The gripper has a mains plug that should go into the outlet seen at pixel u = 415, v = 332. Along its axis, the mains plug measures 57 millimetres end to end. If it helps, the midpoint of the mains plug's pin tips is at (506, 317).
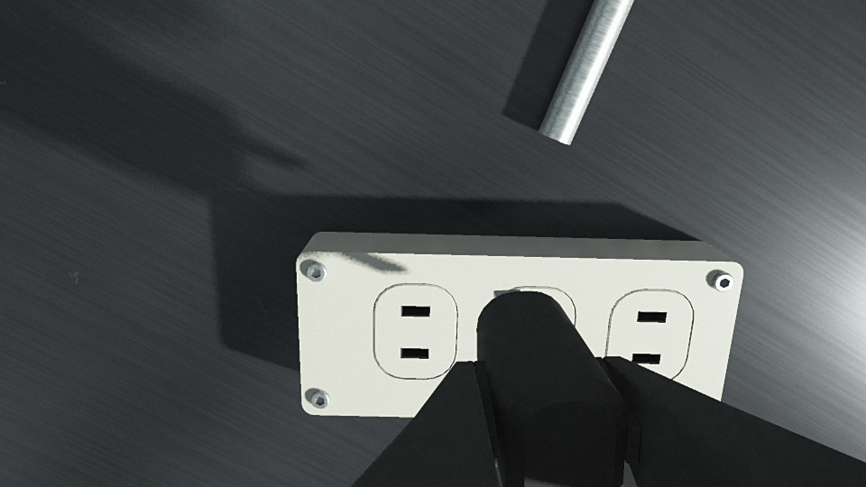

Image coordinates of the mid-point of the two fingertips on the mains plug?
(537, 373)

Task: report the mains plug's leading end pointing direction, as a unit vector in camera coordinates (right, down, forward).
[-0.05, -0.28, 0.96]

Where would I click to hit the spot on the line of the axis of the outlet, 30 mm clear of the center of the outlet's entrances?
(411, 388)

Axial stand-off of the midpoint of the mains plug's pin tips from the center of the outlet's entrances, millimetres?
19.4 mm

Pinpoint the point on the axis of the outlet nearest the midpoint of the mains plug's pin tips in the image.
(412, 365)

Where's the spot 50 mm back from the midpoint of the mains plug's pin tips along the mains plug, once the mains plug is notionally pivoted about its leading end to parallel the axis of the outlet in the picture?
(542, 441)

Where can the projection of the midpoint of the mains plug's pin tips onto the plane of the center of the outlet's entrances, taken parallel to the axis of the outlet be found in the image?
(498, 288)

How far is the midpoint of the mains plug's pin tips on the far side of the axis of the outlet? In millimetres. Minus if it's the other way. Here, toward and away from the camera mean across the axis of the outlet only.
-10.8

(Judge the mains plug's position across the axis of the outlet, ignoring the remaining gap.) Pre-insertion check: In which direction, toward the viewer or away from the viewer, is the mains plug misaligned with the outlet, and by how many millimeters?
Toward the viewer, 10.8 mm

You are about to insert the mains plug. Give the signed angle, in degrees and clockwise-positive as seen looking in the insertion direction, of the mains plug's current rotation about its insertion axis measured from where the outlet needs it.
-4°

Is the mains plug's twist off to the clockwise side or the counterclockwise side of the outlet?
counterclockwise

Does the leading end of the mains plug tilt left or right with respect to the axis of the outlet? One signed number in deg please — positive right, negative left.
-3

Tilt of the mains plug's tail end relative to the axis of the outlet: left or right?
right

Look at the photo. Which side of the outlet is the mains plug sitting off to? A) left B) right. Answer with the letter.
B

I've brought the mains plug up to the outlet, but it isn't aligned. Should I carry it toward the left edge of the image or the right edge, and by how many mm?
The left edge, 23.8 mm
